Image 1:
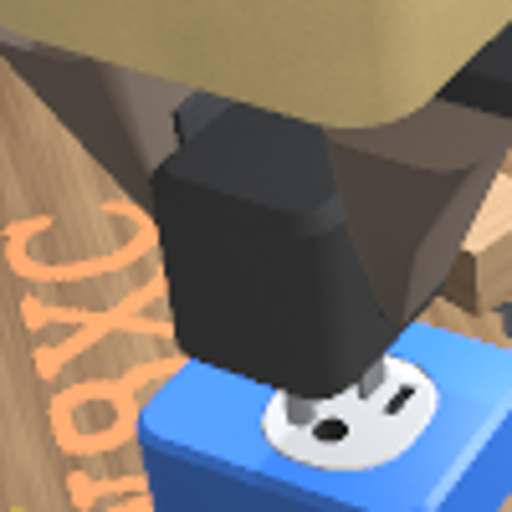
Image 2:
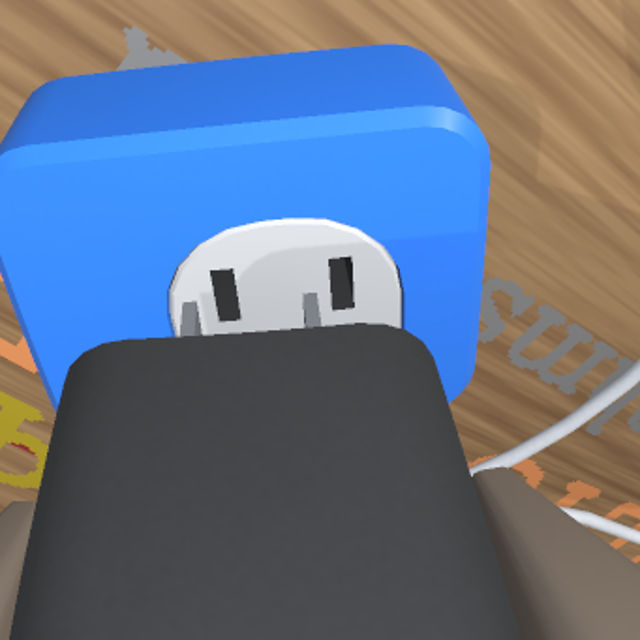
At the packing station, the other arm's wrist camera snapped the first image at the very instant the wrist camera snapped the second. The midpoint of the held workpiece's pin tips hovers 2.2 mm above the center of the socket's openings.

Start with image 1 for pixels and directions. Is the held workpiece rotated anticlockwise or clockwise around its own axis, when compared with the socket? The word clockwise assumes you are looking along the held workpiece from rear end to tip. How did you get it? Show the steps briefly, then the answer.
Across its tip, its midline runs from [285, 384] to [359, 410]
Matched to the socket, that would run from [284, 384] to [359, 409]
So it's rolled about 2° clockwise
So: Clockwise

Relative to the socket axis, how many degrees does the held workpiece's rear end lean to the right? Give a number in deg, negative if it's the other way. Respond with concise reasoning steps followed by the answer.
Tip at [321, 397]
30 mm back along its center line: [305, 246]
If it were straight, that would be at [303, 249]
The difference has a component of 2.7 px to the right
At about 6.64 px/mm, that's 2.7 / 6.64 = 0.4 mm
Its rear end leans asin(0.4 / 30) = 1° that way, so its tip points to the left
So: 1

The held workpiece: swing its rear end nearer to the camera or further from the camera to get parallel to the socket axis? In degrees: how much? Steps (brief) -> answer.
If it were straight, the held workpiece would be seen about 48° from end-on
It's seen about 50° from end-on
Its rear end leans 50 - 48 = 2° further from the camera, so its tip points nearer to the camera
So: Nearer, 2°

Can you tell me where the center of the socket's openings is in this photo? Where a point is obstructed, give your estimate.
[349, 407]

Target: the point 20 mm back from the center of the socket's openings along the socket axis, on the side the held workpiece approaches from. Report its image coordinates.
[338, 312]

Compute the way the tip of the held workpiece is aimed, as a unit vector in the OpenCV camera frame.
[0.03, 0.79, 0.61]

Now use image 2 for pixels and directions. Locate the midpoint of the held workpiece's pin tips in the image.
[256, 352]

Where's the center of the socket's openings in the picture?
[287, 325]

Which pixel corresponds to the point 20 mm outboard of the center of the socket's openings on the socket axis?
[301, 464]

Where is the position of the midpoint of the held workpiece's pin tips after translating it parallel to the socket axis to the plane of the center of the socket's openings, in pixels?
[255, 339]

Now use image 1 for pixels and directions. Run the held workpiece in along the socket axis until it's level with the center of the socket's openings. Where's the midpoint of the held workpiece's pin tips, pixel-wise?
[323, 407]
